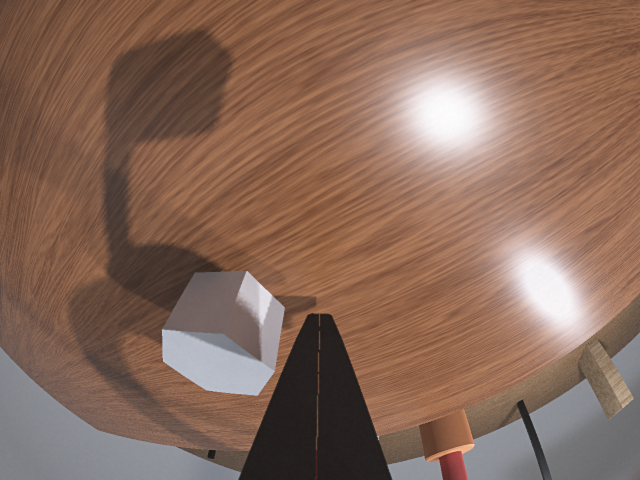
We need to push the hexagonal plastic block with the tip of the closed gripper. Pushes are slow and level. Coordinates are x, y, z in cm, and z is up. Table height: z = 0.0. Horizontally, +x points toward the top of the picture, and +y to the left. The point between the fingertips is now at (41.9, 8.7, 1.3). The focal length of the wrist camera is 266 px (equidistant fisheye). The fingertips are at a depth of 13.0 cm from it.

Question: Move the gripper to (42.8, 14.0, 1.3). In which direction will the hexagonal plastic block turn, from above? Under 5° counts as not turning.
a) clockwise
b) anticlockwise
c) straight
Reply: b

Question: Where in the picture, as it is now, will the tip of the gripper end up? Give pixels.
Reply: (215, 299)

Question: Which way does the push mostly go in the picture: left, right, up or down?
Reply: left

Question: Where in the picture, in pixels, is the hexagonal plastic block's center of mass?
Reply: (223, 335)

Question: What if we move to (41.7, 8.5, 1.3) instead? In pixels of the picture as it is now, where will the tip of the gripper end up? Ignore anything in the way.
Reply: (323, 319)
